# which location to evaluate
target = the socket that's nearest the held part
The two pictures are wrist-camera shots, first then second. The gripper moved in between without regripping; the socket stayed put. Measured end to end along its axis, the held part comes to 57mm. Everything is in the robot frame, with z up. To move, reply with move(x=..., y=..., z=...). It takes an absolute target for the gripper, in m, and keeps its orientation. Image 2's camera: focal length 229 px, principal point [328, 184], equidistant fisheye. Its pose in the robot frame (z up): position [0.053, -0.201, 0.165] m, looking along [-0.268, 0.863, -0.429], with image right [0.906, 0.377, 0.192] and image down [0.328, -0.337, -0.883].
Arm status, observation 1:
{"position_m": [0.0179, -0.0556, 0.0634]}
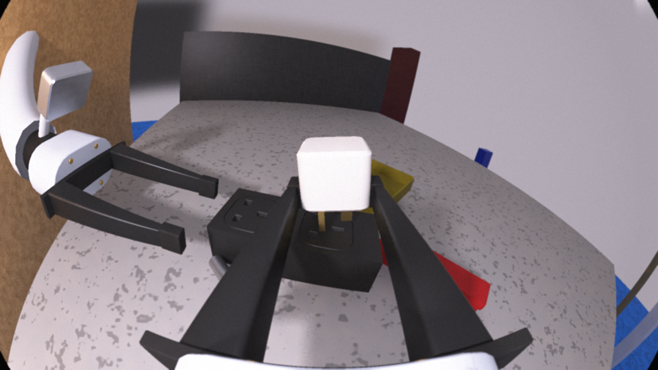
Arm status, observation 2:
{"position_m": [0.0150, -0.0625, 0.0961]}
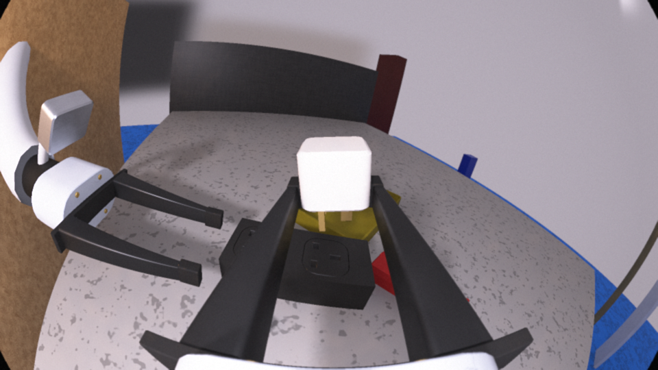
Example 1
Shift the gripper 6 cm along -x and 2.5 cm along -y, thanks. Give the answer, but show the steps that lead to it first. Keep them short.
Now at [0.0150, -0.0625, 0.0961]
Move by [-0.0600, -0.0250, 0.0000]
x: 0.0150 - 0.0600 = -0.0450
y: -0.0625 - 0.0250 = -0.0875
z: 0.0961 + 0.0000 = 0.0961
Final answer: move(x=-0.0450, y=-0.0875, z=0.0961)

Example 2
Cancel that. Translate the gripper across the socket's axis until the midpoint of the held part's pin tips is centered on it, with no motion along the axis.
move(x=0.0145, y=-0.0616, z=0.0961)

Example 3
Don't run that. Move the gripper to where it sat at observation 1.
move(x=0.0179, y=-0.0556, z=0.0634)
